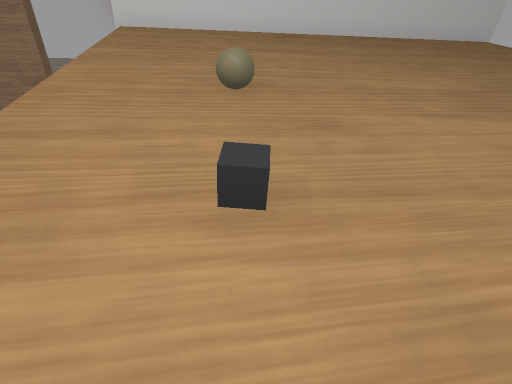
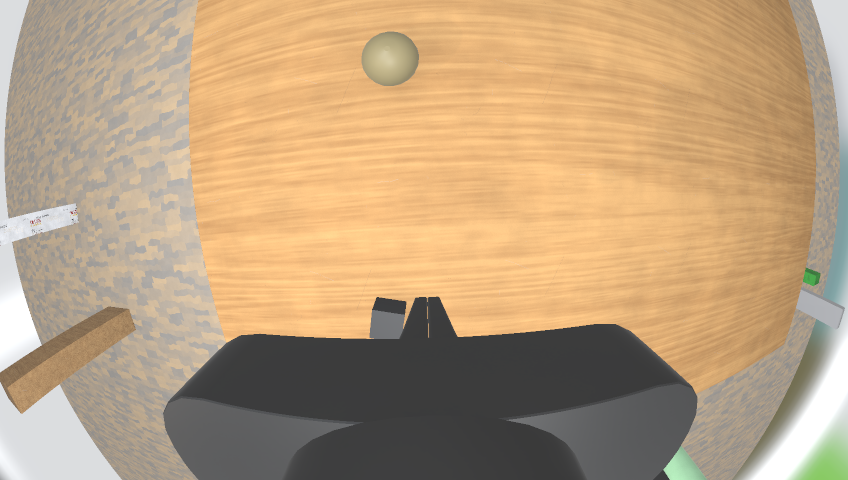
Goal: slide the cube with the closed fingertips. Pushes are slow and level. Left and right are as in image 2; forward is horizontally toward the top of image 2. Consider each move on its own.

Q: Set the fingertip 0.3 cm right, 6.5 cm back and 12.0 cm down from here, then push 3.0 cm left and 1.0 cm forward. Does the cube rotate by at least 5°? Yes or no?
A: Yes

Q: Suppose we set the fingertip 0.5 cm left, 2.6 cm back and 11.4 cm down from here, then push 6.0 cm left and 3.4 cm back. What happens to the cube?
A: It slides, and turns counterclockwise by about 35° (seen from above).

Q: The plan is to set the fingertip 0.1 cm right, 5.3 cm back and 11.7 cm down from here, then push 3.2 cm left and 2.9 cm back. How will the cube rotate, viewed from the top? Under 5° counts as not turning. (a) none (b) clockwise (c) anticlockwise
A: b

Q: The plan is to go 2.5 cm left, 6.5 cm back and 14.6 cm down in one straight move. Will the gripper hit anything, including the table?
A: Yes

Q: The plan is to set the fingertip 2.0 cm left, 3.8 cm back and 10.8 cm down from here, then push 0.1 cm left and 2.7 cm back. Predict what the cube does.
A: It slides, and turns clockwise by about 35° (seen from above).

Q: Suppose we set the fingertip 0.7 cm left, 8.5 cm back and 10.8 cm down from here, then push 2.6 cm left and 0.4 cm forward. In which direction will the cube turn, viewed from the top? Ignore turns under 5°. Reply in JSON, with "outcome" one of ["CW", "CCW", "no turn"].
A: {"outcome": "CW"}

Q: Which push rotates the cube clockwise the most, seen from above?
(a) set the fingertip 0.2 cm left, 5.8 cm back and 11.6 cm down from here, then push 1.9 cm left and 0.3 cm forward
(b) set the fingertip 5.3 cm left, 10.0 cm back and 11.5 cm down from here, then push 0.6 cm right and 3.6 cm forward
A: (b)

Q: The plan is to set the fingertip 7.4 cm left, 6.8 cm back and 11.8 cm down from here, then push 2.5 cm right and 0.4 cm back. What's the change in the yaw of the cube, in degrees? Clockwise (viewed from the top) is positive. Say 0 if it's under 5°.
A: -16

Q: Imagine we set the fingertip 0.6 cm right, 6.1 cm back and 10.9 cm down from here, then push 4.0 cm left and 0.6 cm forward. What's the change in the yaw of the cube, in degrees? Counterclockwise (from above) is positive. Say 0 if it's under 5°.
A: 45

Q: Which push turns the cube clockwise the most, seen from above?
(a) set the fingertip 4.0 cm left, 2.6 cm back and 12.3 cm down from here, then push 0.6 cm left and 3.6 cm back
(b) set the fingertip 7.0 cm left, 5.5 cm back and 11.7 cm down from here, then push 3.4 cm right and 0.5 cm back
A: (b)
